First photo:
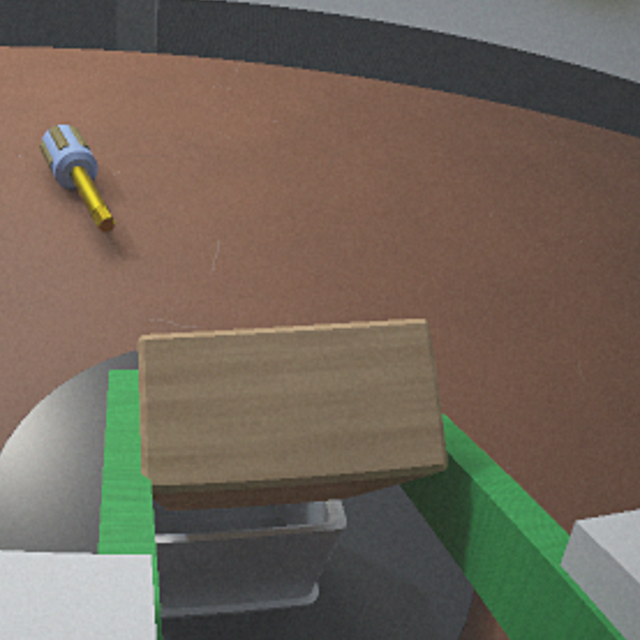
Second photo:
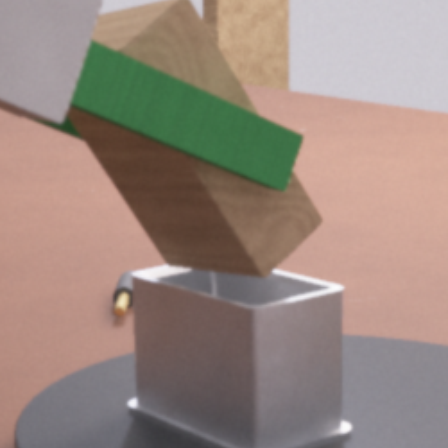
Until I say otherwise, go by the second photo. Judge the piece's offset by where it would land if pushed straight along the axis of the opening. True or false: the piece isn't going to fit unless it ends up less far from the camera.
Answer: False

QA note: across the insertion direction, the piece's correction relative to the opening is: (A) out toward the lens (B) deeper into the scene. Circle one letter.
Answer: B

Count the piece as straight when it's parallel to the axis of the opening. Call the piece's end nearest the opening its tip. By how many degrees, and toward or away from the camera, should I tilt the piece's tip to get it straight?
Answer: 15 degrees, toward the camera.

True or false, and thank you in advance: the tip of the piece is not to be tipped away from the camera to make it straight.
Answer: True

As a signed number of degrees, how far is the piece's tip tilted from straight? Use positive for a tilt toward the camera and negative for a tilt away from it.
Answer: -15°

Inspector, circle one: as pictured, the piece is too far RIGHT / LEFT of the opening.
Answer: Right

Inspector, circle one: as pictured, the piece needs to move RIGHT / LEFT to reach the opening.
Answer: Left

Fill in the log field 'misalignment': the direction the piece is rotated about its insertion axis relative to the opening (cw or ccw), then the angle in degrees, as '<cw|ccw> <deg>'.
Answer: cw 3

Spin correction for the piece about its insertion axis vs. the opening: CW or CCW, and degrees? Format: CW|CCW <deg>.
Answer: CCW 3

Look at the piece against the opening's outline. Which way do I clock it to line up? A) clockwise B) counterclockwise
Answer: B

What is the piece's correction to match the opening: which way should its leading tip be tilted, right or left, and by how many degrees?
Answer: Left, 29 degrees

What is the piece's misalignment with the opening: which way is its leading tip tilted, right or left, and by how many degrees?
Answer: Right, 29 degrees

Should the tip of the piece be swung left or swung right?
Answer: It should be swung left.
